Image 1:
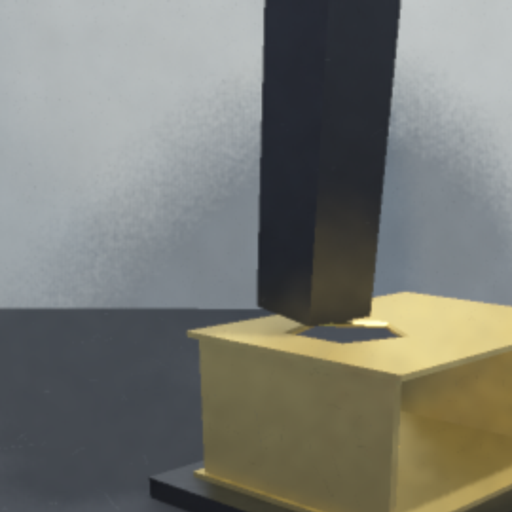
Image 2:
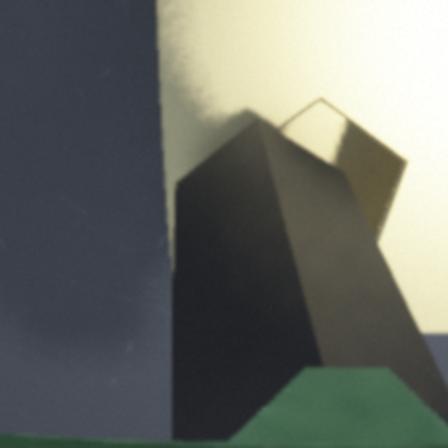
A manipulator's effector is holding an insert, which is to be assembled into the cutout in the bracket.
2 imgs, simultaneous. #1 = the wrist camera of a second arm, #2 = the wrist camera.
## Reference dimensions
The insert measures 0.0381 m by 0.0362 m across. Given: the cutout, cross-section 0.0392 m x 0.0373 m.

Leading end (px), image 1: (315, 304)
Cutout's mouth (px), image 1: (347, 330)
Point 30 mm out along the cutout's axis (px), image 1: (349, 235)
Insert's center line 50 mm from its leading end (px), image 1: (325, 146)
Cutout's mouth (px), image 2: (320, 188)
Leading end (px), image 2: (260, 201)
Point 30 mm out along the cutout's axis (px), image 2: (318, 233)
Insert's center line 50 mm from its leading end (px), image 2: (287, 323)
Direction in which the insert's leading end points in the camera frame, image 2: [-0.19, -0.46, 0.87]
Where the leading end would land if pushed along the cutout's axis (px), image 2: (263, 192)
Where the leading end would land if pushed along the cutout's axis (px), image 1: (315, 325)

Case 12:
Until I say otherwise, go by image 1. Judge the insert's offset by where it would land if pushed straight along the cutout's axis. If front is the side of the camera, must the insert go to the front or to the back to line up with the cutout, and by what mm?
To the front, 8 mm.

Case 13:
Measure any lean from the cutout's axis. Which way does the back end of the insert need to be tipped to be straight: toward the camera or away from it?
The back end needs to be tipped away from the camera.

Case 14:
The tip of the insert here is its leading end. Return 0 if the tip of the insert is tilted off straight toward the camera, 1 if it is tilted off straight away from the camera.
1
